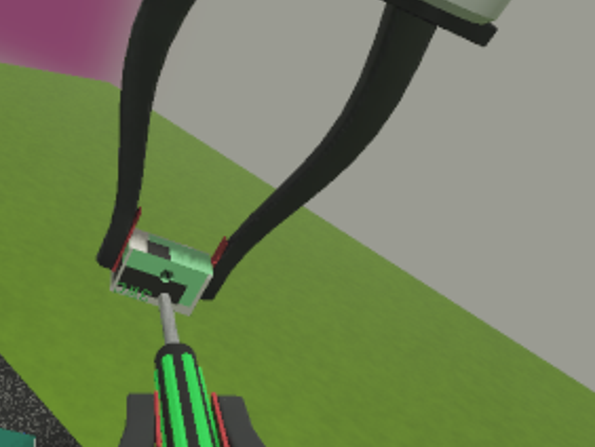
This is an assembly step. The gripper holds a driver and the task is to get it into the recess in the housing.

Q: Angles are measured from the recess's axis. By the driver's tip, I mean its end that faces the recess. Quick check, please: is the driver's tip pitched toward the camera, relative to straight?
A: No
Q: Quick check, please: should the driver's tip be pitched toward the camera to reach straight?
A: Yes
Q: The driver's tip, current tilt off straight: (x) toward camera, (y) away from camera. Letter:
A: y
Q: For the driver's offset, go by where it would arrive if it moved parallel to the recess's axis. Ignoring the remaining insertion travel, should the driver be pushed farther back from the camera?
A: Yes.
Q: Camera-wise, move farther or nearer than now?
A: Farther
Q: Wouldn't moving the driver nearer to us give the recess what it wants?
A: No
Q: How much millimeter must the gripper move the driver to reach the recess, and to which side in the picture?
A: 1.6 mm to the right
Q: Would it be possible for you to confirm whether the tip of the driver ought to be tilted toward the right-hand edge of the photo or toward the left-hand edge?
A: It ought to be tilted toward the right-hand edge.
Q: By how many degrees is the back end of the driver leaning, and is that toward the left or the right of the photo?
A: 3.0°, toward the right.
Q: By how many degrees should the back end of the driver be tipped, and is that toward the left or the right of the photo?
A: 3.0°, toward the left.
